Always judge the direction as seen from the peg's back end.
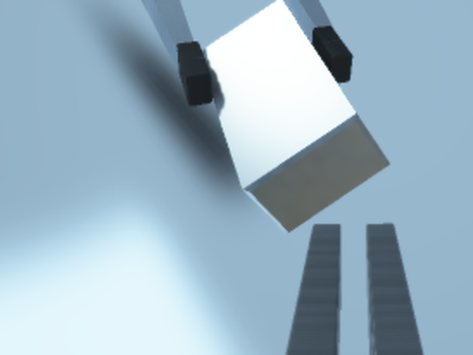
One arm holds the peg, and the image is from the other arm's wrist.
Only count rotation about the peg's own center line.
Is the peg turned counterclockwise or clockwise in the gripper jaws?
Clockwise

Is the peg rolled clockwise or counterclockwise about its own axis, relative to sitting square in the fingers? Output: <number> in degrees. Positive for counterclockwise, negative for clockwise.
-31.5
